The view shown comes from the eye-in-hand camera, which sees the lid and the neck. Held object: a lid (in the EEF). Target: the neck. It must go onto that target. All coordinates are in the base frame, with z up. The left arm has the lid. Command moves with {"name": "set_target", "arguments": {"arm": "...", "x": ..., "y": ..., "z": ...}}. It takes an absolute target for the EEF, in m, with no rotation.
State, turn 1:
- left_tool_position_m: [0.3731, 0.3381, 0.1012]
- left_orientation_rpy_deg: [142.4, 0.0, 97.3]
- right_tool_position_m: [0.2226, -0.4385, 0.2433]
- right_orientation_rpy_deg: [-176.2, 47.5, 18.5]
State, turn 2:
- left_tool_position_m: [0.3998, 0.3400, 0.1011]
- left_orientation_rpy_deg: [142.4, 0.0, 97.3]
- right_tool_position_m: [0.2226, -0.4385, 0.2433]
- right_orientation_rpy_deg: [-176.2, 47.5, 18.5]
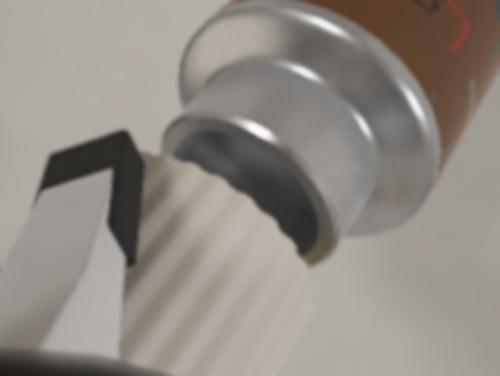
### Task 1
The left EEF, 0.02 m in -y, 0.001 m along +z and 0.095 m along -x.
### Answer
{"name": "set_target", "arguments": {"arm": "left", "x": 0.3048, "y": 0.3200, "z": 0.1021}}
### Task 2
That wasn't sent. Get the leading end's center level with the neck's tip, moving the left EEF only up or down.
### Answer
{"name": "set_target", "arguments": {"arm": "left", "x": 0.3998, "y": 0.3400, "z": 0.0879}}
